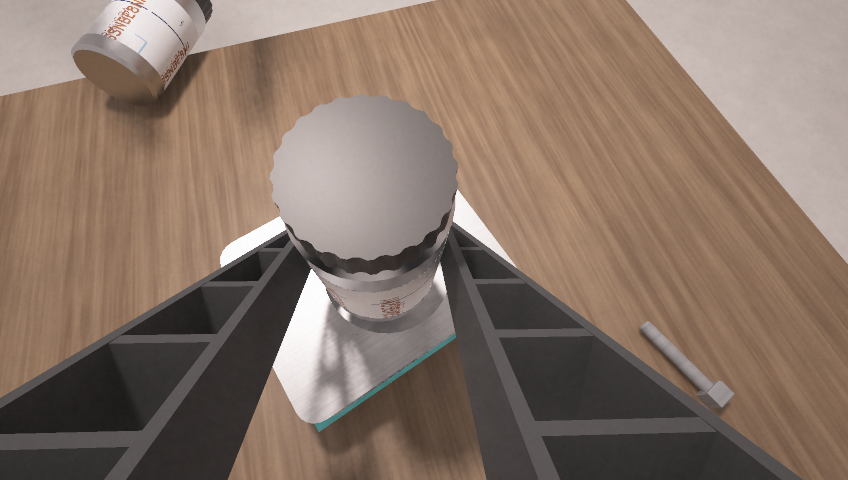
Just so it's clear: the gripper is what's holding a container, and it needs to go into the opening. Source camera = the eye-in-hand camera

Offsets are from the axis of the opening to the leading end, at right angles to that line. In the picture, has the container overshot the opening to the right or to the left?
It has overshot to the left.
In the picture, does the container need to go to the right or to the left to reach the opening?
It needs to go to the right.
